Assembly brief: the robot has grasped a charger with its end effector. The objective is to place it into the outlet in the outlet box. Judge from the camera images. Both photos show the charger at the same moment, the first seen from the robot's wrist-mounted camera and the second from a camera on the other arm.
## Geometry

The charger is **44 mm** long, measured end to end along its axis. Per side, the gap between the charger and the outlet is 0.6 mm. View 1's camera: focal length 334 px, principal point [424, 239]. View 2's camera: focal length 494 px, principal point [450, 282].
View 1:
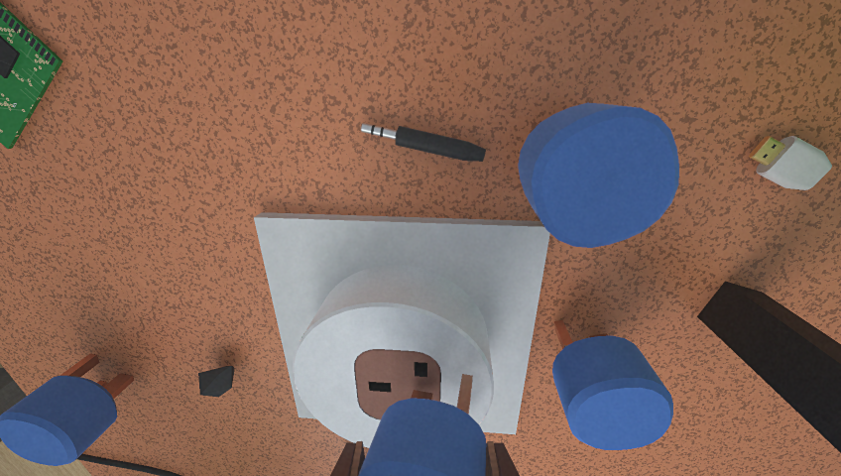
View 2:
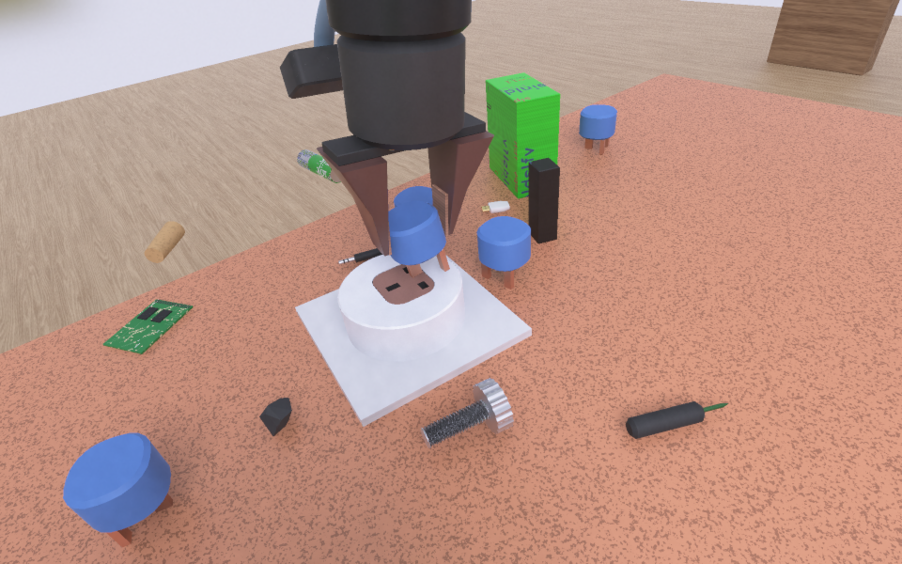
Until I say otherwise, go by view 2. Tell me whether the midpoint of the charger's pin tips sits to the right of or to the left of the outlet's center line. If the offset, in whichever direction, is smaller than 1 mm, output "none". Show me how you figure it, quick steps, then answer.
Tip at [425, 269], outlet at [403, 282]
Gap along the axis ≈ 3.0 mm
Pushed straight in, it lands at [426, 272]
Its miss has a component of 24.7 px right
Scale that way ≈ 1.47 px/mm
Offset = 24.7 / 1.47 = 16.8 mm
Answer: Right
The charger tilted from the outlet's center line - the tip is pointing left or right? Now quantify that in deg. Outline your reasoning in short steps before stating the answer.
Tip at [425, 269]
30 mm back along its center line: [413, 233]
If it were straight, that would be at [419, 231]
The difference has a component of 7.0 px left
At about 1.55 px/mm, that's 7.0 / 1.55 = 4.5 mm
Its rear end leans asin(4.5 / 30) = 9° that way, so its tip points right
Answer: 9° right
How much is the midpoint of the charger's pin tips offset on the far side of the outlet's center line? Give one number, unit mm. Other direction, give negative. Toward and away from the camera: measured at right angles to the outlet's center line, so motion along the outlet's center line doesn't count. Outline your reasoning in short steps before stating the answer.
View 2: tip at [425, 269], outlet at [403, 282]
View 1: tip at [441, 397], outlet at [397, 388]
Let g be the gap along the axis, d the offset away from view 2's camera, and s the offset to the right in view 2
s ≈ 16.8 mm
In view 2 it looks 6.2 mm out along the axis: 0.8 g + 0.6 d - 0.02 s = 6.2
In view 1 it looks 0.4 mm out along the axis: 0.76 g - 0.64 d + 0.14 s = 0.4
Solving: g = 3.1 mm, d = 6.7 mm
Answer: 6.7
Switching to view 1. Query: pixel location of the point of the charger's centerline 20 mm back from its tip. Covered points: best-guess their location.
[431, 443]
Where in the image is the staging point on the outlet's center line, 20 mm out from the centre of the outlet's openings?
[389, 434]
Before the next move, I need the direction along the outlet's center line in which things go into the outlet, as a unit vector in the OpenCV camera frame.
[0.08, -0.41, 0.91]
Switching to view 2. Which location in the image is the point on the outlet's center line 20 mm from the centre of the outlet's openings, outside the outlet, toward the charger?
[398, 258]
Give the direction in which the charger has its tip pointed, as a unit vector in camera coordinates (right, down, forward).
[0.24, 0.75, 0.61]
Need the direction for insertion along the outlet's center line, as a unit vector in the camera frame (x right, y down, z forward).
[0.09, 0.79, 0.61]
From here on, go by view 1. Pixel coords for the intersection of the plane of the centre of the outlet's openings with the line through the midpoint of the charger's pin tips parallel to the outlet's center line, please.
[442, 391]
